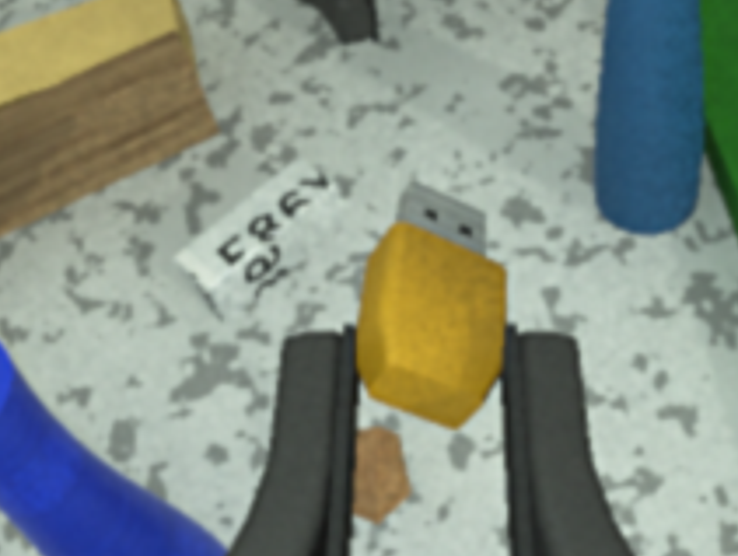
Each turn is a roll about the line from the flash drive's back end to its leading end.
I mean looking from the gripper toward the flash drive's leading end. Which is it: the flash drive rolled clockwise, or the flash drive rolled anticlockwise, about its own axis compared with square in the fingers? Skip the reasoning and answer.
clockwise

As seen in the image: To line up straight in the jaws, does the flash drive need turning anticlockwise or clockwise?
anticlockwise

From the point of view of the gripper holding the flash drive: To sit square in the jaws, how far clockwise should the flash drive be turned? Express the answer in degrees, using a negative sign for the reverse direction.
-28.3

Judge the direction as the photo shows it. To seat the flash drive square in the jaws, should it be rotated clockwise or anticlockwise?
anticlockwise

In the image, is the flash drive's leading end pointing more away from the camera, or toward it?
away
